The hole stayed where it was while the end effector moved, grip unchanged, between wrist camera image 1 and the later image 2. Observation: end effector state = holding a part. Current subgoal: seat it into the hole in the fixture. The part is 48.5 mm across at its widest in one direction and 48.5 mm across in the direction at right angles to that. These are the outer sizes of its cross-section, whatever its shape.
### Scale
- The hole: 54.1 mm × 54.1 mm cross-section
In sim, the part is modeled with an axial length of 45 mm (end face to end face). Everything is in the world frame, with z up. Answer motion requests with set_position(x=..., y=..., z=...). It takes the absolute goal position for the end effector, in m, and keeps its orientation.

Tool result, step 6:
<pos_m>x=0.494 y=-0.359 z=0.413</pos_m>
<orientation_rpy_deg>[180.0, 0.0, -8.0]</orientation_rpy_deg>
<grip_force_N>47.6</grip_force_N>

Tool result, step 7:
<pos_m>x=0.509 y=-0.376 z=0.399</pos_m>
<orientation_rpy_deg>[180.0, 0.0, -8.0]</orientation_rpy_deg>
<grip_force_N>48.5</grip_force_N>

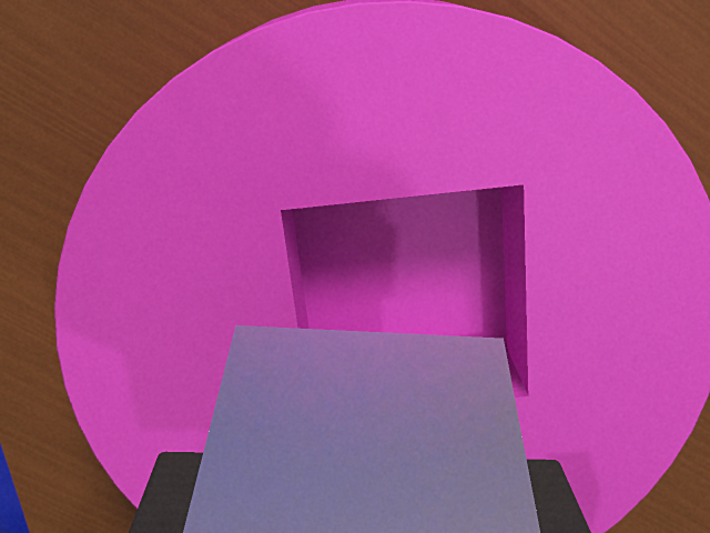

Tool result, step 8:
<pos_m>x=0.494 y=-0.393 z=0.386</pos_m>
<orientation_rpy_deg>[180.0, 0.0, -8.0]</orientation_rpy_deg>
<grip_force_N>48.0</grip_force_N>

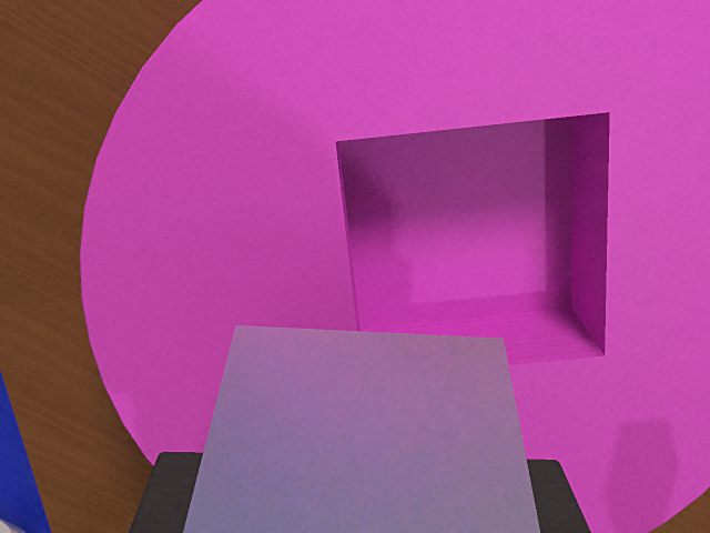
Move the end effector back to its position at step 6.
set_position(x=0.494, y=-0.359, z=0.413)
